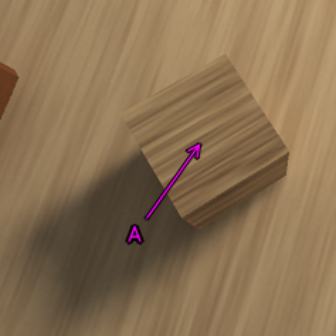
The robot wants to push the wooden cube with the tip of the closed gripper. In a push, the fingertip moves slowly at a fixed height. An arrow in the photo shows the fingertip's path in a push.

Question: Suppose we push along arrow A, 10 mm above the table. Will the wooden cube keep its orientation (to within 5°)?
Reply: No

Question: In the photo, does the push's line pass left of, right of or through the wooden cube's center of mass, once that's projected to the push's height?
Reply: Left of it

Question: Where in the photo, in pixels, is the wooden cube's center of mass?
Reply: (211, 147)

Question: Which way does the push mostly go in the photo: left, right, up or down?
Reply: up
